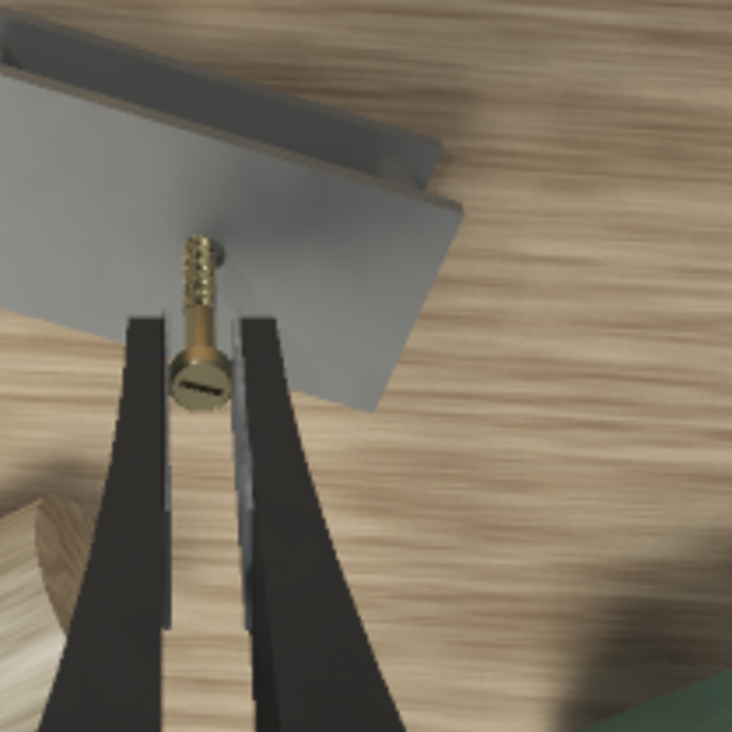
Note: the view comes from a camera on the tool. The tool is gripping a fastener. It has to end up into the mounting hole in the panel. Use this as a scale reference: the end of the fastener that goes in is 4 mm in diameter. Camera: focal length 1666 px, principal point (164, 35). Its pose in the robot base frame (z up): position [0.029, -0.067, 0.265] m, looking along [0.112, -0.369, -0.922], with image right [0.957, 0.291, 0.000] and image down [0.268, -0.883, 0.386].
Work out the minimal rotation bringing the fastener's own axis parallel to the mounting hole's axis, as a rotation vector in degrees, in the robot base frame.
[-3, 0, 0]
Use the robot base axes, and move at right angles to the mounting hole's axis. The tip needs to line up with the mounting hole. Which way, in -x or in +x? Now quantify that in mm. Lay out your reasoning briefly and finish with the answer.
Move right ≈ 1.2 mm, along [0.94, 0.33, 0.00]
Move away from the camera ≈ 2.4 mm, along [0.33, -0.94, 0.00]
x: 1.2 × 0.94 + 2.4 × 0.33 = 1.9 mm
So: +x, 1.9 mm
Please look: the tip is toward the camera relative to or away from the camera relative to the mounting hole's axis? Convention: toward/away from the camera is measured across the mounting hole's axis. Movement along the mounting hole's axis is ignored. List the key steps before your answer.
Tip at (199, 246), mounting hole at (208, 255)
Gap along the axis ≈ 1.7 mm
Pushed straight in, it lands at (198, 240)
Its miss has a component of 16.1 px toward the camera
Scale that way ≈ 6.57 px/mm
Offset = 16.1 / 6.57 = 2.5 mm
So: toward
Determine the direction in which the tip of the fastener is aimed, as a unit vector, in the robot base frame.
[-0.01, 0.05, -1.00]
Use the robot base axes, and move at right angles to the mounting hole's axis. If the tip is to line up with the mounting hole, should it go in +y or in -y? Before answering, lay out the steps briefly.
Move right ≈ 1.2 mm, along [0.94, 0.33, 0.00]
Move away from the camera ≈ 2.4 mm, along [0.33, -0.94, 0.00]
y: 1.2 × 0.33 + 2.4 × -0.94 = -1.9 mm
So: -y
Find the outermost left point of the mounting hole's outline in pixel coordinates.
(190, 256)
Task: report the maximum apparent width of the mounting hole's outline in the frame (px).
36 px
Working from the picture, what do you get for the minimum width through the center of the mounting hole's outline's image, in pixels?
31 px
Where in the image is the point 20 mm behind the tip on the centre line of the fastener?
(200, 336)
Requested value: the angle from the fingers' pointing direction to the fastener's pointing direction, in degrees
3°
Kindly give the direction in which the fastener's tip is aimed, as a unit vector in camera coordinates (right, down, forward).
[0.01, -0.43, 0.90]
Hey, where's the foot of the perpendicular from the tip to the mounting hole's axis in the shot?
(208, 262)
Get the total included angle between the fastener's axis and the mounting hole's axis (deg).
3°
